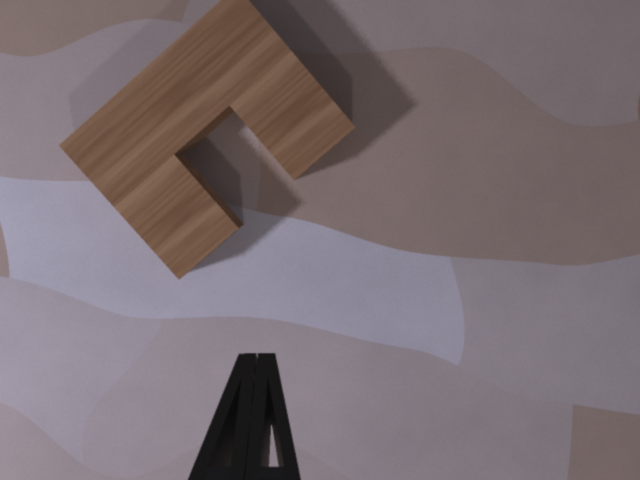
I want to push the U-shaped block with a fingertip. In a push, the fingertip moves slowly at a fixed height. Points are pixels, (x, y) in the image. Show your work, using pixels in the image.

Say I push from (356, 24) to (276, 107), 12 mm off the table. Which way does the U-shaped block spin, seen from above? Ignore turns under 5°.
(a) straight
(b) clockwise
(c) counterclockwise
Center of mass: (205, 131)
Looking along the push, its line passes 13 mm left of the center of mass.
Pushing on the left turns it clockwise.
Answer: b
